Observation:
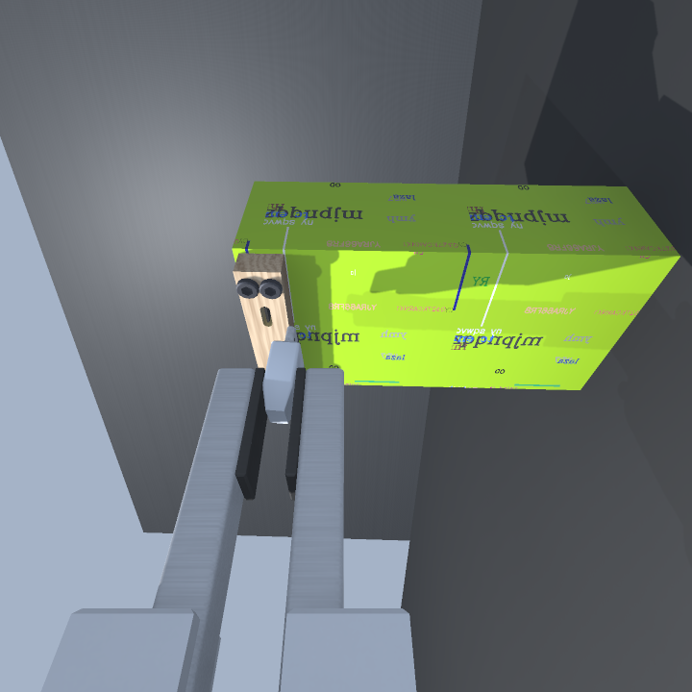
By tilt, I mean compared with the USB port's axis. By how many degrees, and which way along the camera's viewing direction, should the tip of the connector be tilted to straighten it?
7.6° away from the camera
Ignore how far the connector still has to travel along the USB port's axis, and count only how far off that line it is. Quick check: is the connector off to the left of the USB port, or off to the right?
It's off to the right.
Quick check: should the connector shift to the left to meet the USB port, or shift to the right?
It should shift to the left.
